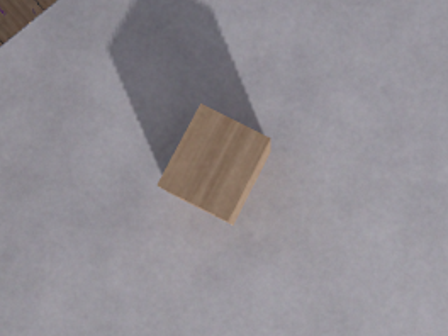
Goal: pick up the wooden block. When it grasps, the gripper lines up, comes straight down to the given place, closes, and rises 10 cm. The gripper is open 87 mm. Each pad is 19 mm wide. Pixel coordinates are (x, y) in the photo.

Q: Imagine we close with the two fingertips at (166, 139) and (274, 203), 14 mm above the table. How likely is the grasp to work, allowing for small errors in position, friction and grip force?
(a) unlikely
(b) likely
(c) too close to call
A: b
